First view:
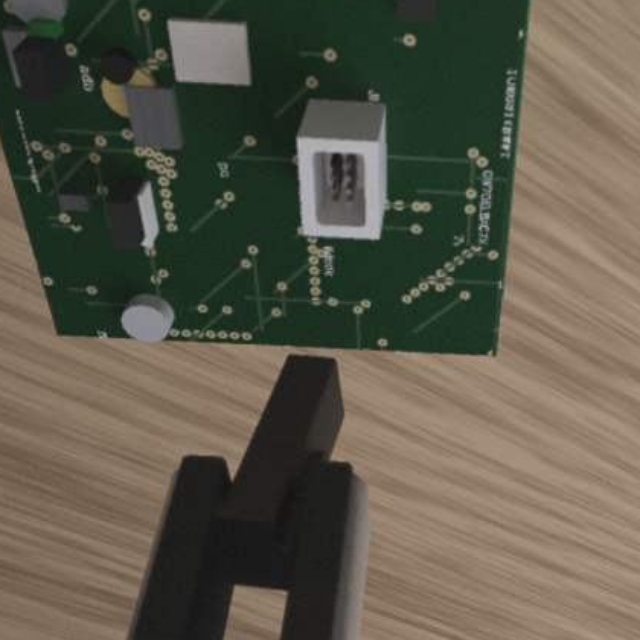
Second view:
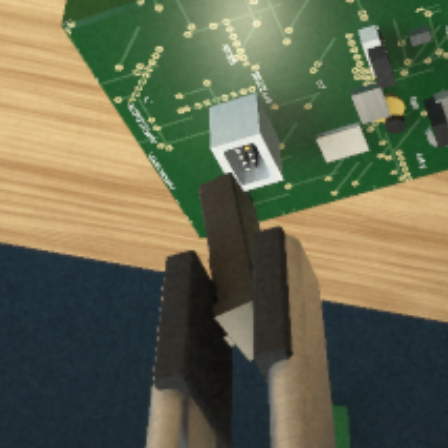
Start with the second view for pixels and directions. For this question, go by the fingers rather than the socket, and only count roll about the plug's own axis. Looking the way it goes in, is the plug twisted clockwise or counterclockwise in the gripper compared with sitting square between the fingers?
It's twisted counterclockwise in the gripper.
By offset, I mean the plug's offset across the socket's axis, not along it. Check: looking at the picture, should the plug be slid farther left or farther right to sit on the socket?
Farther right
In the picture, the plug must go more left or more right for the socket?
More right
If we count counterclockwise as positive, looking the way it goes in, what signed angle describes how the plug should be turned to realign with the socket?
-4°
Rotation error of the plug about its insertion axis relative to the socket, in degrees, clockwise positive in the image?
-4
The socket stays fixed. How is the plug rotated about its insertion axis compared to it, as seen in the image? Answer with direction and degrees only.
counterclockwise 4 degrees
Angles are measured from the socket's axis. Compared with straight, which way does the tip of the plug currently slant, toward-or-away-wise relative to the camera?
Away from the camera
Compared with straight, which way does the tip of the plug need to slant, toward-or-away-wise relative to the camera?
Toward the camera
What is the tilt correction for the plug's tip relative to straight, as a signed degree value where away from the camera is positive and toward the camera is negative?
-5°
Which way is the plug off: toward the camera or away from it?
Toward the camera, 16.3 mm.
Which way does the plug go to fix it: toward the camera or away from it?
Away from the camera, 16.3 mm.
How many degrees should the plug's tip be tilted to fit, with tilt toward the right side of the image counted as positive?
6°
